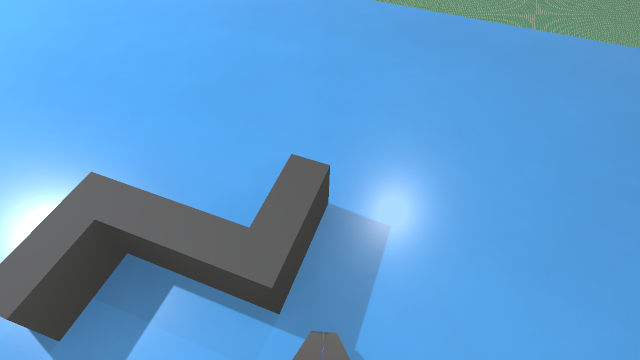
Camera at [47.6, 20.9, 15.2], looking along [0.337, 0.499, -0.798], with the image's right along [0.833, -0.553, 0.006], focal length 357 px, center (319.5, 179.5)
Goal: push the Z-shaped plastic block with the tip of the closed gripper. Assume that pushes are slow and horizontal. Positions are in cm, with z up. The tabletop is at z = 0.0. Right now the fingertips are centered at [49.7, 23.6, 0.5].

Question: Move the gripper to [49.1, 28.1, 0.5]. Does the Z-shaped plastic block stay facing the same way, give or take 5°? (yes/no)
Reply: no

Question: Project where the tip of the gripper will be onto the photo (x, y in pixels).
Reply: [256, 256]

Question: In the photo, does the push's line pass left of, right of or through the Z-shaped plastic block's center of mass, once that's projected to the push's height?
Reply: Right of it
